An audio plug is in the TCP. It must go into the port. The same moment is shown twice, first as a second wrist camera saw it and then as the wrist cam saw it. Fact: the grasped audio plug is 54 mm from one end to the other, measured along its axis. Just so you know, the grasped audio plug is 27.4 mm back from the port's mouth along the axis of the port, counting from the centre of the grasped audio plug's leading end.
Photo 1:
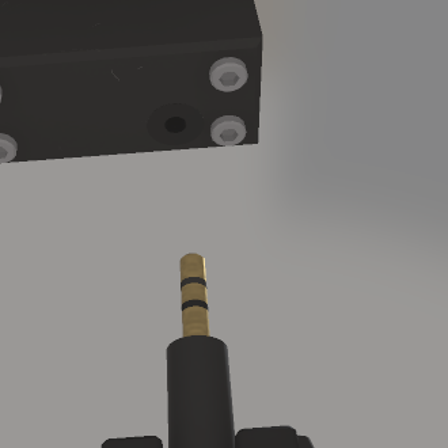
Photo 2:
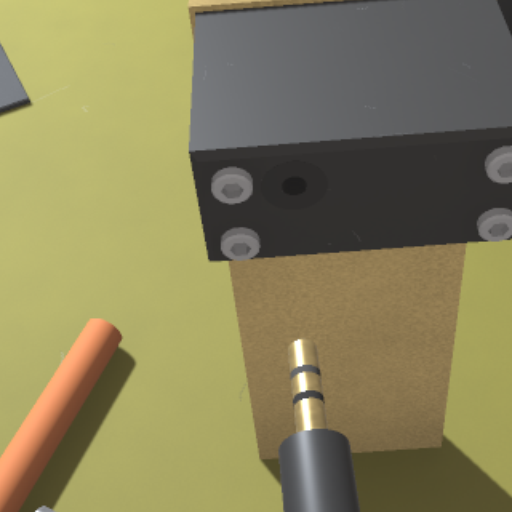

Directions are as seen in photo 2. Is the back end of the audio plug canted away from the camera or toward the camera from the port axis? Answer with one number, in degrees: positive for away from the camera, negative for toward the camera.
-2
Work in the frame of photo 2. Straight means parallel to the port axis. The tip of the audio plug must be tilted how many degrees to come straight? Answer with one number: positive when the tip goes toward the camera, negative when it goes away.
+2°
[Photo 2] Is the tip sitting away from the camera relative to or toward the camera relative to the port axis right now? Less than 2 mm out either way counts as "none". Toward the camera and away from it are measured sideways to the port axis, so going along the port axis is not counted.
none
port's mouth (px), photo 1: (175, 124)
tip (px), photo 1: (192, 257)
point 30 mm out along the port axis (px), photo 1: (189, 274)
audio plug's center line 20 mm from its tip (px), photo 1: (199, 396)
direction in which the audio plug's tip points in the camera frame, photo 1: [-0.01, -0.71, 0.71]
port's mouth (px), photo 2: (294, 185)
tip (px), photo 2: (301, 345)
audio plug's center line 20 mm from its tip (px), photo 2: (320, 500)
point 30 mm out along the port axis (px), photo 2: (308, 362)
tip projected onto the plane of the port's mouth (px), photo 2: (290, 186)
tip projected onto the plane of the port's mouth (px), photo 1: (179, 123)
